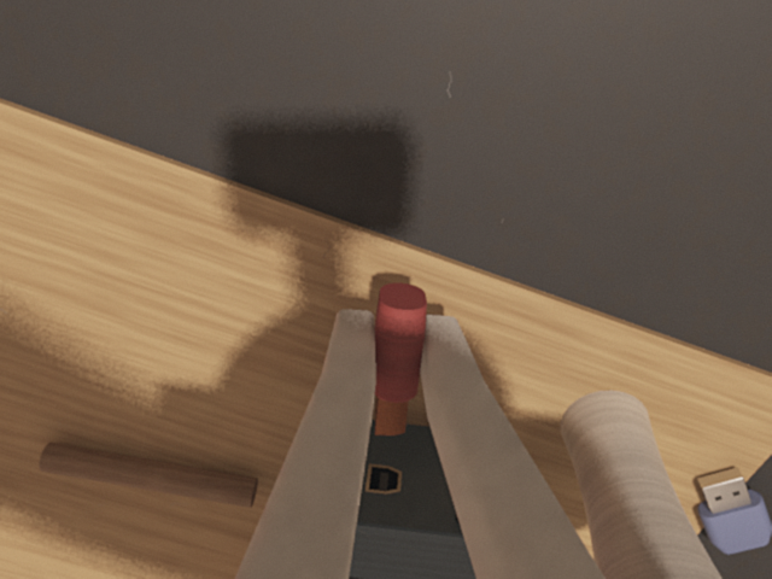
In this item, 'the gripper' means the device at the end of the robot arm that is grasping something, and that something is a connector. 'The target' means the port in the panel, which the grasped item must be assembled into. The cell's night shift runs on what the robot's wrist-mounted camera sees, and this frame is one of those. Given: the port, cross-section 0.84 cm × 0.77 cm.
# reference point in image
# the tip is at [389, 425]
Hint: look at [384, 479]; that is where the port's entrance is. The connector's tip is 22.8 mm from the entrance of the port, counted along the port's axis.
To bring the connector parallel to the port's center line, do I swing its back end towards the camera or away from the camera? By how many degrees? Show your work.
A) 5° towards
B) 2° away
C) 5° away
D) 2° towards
If it were straight, the connector would be seen about 48° from end-on
It's seen about 53° from end-on
Its back end leans 53 - 48 = 5° away from the camera, so its tip points towards the camera
Answer: A

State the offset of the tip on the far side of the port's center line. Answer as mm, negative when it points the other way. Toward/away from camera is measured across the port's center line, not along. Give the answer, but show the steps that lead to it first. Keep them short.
Tip at [389, 425], port at [384, 479]
Gap along the axis ≈ 22.8 mm
Pushed straight in, it lands at [382, 490]
Its miss has a component of 11.2 px towards the camera
Scale that way ≈ 2.84 px/mm
Offset = 11.2 / 2.84 = 3.9 mm
Answer: -3.9

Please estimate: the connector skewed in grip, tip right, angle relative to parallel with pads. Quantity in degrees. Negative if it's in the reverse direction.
1
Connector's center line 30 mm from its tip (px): [400, 319]
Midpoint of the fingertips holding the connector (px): [395, 335]
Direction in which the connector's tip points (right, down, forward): [-0.08, 0.90, 0.43]
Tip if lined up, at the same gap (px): [391, 415]
